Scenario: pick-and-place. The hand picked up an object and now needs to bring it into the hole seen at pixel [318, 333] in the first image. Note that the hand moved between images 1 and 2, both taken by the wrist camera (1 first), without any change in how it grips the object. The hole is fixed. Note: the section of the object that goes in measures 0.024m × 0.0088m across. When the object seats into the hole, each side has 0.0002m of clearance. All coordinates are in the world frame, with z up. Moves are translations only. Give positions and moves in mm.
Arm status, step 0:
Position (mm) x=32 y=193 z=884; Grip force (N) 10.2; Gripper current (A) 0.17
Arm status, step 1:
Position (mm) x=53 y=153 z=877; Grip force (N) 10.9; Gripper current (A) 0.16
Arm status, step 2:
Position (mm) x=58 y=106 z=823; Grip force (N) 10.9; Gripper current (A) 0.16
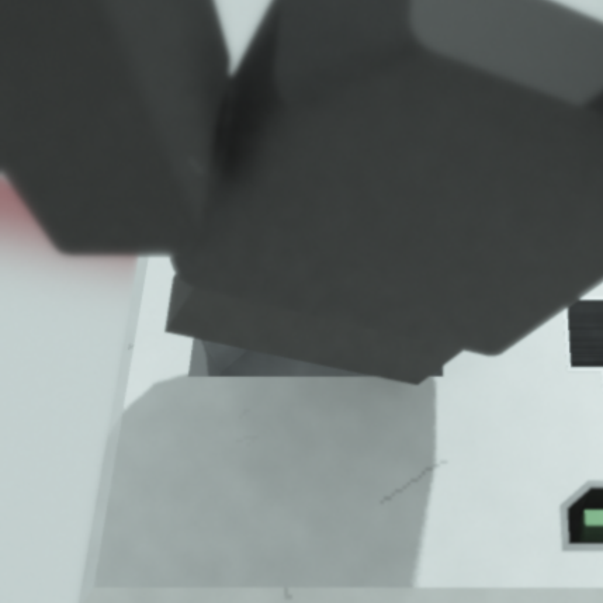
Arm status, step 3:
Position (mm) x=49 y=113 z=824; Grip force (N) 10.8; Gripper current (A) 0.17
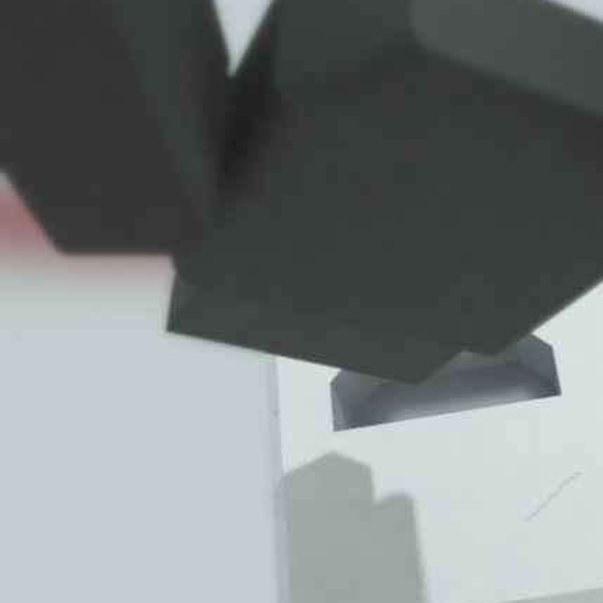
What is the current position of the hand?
x=49 y=113 z=824

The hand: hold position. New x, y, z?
x=49 y=113 z=824
